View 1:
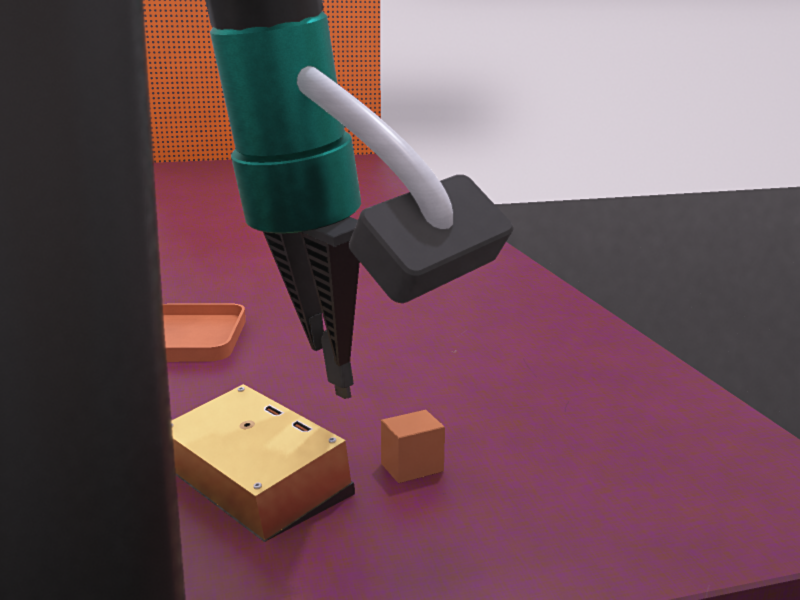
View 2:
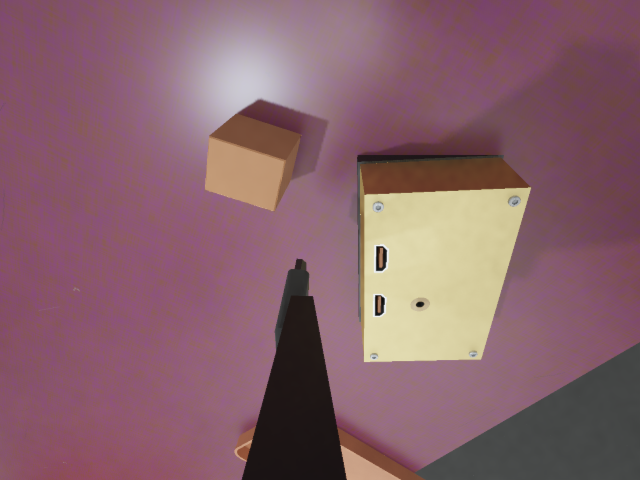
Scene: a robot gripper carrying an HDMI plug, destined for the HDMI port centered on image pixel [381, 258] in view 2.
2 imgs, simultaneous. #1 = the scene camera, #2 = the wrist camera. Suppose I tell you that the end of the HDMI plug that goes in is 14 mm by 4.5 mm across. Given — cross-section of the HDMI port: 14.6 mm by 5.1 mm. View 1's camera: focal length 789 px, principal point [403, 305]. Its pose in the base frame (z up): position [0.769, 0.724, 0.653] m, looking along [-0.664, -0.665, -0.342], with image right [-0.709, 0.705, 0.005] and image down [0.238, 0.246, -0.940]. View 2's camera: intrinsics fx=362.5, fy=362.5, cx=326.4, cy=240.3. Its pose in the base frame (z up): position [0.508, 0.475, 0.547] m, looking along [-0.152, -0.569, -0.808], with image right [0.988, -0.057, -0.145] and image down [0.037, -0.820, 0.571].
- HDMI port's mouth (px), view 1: [301, 426]
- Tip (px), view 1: [342, 395]
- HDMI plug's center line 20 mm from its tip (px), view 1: [338, 367]
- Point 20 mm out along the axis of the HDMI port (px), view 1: [296, 399]
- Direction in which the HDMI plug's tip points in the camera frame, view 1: [0.12, 0.95, 0.29]
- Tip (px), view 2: [301, 269]
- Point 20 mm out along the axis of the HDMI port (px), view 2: [386, 288]
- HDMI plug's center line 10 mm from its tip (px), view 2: [298, 286]
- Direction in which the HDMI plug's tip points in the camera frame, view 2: [0.09, -0.67, 0.73]
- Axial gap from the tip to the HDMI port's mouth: 0.0036 m
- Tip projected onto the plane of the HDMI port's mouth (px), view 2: [302, 264]
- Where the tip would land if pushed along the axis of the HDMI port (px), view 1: [343, 400]
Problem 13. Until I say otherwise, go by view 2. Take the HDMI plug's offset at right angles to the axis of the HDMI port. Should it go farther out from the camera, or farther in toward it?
Farther in toward the camera, 2.1 mm.
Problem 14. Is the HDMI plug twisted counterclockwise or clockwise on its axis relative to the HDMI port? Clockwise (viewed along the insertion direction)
Clockwise
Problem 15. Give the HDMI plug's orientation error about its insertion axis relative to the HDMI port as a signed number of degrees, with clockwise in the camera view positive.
7°
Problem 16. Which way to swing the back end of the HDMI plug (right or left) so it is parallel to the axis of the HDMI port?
Right
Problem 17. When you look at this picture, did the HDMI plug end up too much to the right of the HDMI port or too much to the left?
left
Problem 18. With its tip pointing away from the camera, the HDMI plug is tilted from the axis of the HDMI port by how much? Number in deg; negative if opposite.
-8
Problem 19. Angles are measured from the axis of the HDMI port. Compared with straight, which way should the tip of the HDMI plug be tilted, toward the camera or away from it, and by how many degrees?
Away from the camera, 8°
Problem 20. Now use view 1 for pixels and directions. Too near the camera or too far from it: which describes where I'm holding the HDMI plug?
Too far from it.
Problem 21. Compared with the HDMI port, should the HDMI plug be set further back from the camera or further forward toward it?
Further forward
